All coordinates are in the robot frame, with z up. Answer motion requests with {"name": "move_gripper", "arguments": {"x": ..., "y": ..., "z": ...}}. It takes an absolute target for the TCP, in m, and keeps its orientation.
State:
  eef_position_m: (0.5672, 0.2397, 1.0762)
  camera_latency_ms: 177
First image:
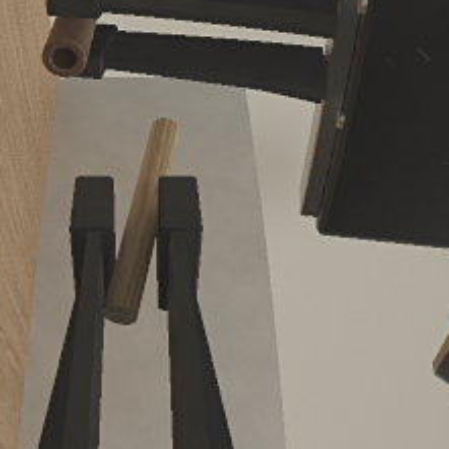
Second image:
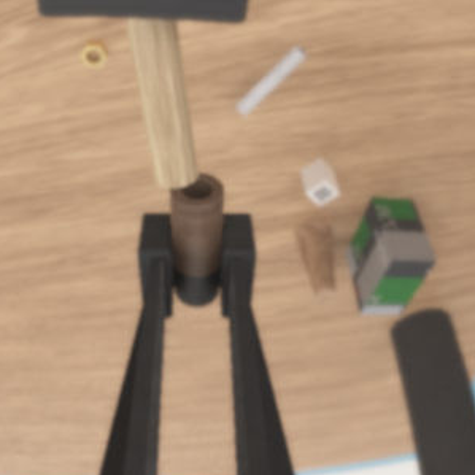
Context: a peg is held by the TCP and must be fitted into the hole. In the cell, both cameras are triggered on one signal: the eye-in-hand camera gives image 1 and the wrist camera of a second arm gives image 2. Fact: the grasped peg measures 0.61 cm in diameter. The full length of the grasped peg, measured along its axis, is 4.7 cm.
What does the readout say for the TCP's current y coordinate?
0.2397 m
